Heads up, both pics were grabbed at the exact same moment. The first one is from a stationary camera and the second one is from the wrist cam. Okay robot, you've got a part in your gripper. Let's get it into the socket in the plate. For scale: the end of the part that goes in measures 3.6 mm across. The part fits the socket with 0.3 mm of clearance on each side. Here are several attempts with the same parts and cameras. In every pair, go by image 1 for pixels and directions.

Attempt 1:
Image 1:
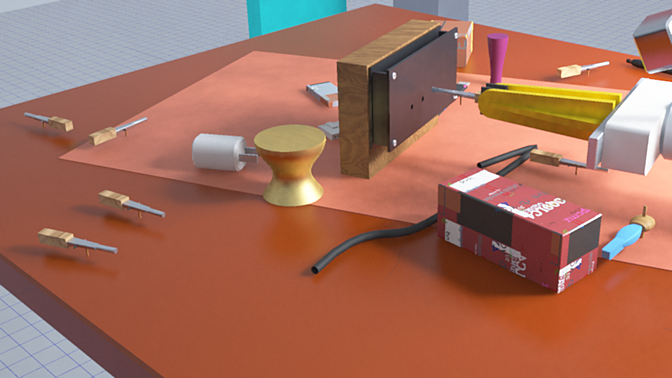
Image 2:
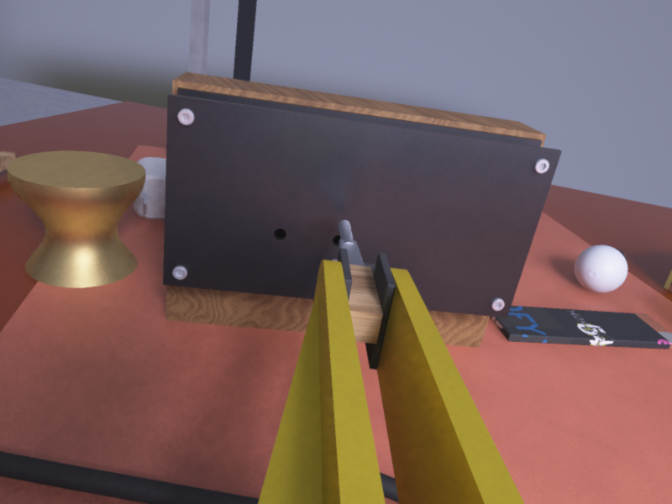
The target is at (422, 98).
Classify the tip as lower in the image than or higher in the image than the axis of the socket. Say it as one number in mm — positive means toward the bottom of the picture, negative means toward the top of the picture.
-8.1

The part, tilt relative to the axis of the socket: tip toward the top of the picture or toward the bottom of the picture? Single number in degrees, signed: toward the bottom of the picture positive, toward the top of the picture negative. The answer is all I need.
-1

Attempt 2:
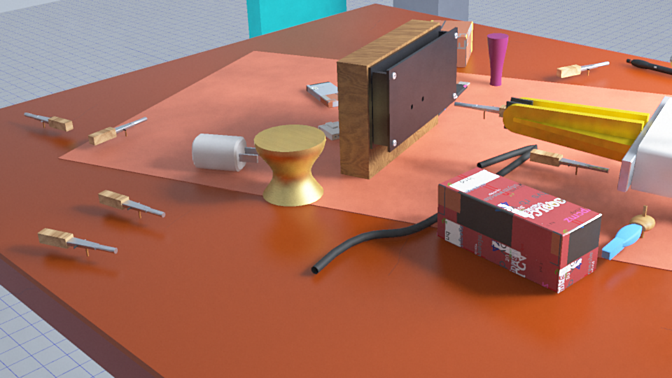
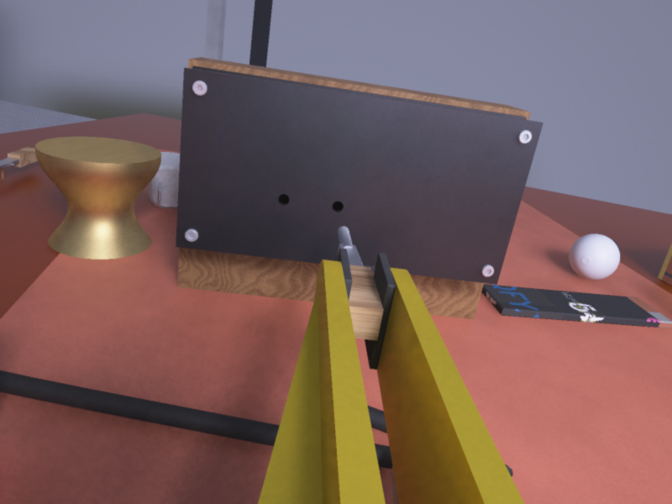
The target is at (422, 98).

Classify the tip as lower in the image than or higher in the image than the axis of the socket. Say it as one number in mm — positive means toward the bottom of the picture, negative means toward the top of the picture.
0.1

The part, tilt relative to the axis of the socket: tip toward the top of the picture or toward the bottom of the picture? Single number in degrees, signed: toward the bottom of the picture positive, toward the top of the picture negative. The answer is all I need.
0

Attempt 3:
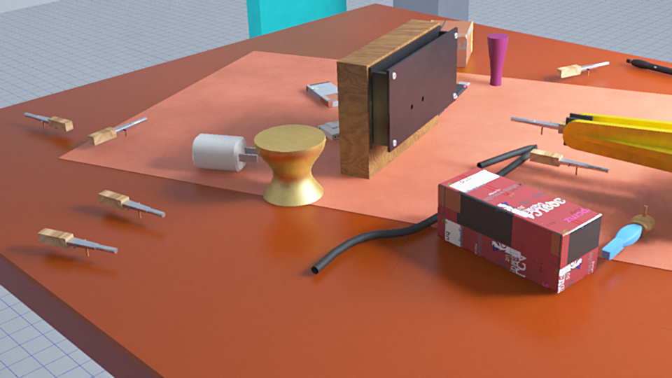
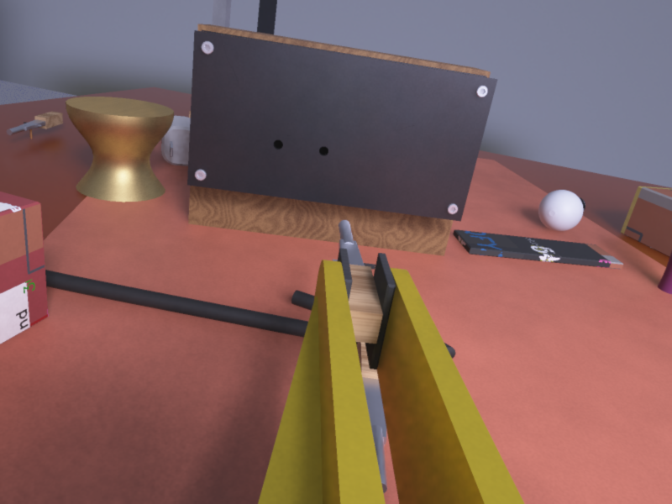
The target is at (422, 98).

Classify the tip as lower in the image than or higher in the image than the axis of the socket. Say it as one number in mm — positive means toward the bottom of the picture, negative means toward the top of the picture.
4.5

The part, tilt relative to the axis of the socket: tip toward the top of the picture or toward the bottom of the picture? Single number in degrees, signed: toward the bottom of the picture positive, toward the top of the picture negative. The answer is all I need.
-1
